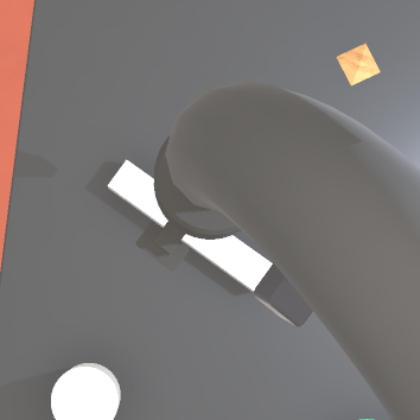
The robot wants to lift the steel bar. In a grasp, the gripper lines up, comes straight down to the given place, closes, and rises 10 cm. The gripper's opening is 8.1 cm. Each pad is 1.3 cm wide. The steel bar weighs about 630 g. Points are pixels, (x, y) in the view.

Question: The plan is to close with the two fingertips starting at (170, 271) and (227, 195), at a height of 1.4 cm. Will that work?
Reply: Yes
